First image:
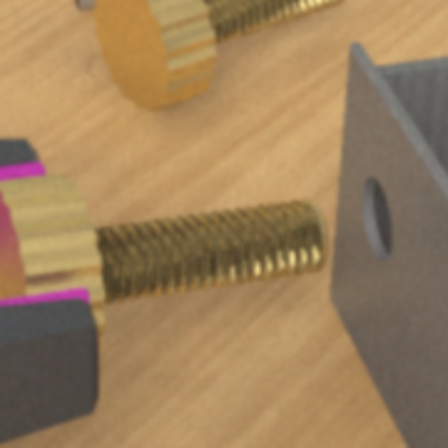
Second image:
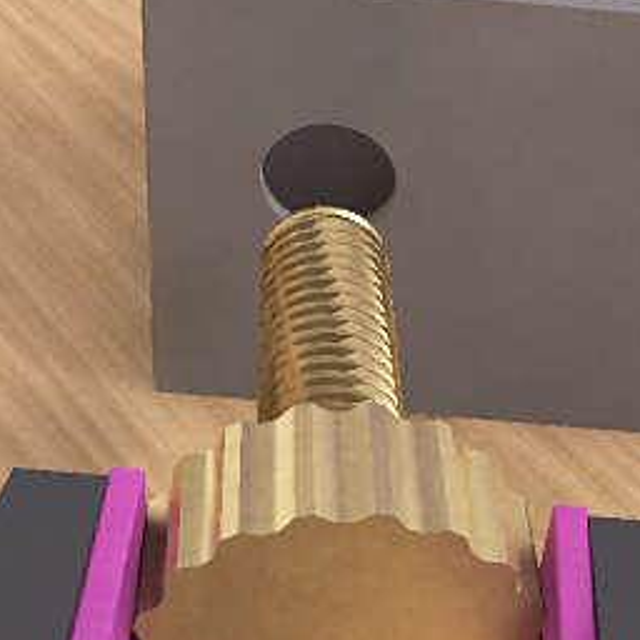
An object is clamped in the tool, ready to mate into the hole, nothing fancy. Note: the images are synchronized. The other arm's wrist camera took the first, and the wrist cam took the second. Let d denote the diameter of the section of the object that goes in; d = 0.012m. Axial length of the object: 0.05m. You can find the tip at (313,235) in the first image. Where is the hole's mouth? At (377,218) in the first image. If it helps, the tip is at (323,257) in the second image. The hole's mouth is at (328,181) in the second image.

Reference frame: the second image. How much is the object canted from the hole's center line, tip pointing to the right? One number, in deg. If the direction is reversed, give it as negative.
-5
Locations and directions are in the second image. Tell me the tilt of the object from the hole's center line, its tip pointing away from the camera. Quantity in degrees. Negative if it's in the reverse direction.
5
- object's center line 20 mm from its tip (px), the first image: (193,252)
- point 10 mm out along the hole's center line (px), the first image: (316,228)
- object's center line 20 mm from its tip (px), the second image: (329,392)
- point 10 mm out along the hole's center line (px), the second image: (321,245)
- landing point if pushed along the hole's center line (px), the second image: (331,190)
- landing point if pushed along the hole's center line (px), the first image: (377,225)
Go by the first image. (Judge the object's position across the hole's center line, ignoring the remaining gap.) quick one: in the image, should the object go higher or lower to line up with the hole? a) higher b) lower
a
